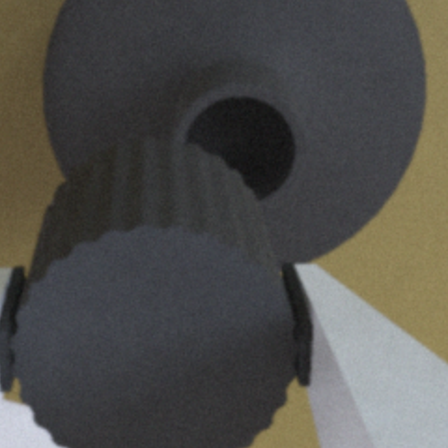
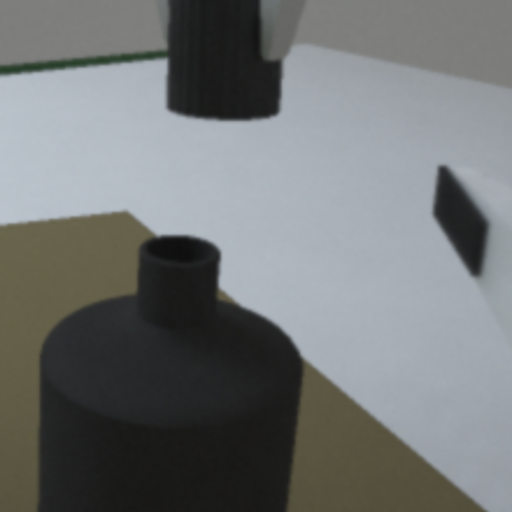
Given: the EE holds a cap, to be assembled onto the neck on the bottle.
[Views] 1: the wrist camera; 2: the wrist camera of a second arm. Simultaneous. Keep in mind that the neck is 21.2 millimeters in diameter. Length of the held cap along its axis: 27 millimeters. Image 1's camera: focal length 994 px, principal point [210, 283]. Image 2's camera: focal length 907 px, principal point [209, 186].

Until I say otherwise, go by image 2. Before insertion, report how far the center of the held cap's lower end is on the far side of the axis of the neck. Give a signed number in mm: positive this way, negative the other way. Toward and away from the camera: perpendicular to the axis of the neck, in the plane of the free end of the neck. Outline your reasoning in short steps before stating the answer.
Image 2: leading end at [223, 109], neck at [180, 249]
Image 1: leading end at [154, 247], neck at [239, 151]
Let g be the gap along the axis, d the offset away from image 2's camera, and s the offset to the right in image 2
s ≈ 8.0 mm
In image 2 it looks 33.4 mm out along the axis: 0.92 g + 0.38 d - 0.01 s = 33.4
In image 1 it looks 10.0 mm out along the axis: 0.29 g + 0.77 d + 0.57 s = 10.0
Solving: g = 39.6 mm, d = -7.9 mm
So: -7.9
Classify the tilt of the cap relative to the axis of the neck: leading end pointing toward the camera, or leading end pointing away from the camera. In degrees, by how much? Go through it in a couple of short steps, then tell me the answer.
If it were straight, the cap would be seen about 77° from end-on
It's seen about 79° from end-on
Its tail end leans 79 - 77 = 2° away from the camera, so its leading end points toward the camera
So: toward, 2°
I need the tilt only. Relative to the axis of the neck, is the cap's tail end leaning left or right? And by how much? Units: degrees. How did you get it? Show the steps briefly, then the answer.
Leading end at [223, 109]
20 mm back along its center line: [226, 22]
If it were straight, that would be at [230, 23]
The difference has a component of 3.3 px left
At about 4.38 px/mm, that's 3.3 / 4.38 = 0.8 mm
Its tail end leans asin(0.8 / 20) = 2° that way, so its leading end points right
So: left, 2°
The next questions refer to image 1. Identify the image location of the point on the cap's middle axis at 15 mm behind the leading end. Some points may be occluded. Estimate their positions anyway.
[155, 302]
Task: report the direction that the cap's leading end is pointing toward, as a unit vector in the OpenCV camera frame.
[-0.06, -0.41, 0.91]
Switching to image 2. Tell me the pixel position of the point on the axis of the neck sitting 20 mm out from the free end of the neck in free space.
[185, 175]
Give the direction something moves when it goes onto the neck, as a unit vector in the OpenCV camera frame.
[-0.07, 0.95, 0.31]
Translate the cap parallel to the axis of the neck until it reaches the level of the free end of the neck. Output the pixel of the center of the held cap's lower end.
[210, 263]
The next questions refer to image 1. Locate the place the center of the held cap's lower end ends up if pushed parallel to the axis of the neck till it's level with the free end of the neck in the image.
[166, 149]
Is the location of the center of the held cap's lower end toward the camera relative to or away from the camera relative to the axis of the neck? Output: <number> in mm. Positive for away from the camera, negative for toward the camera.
-0.3
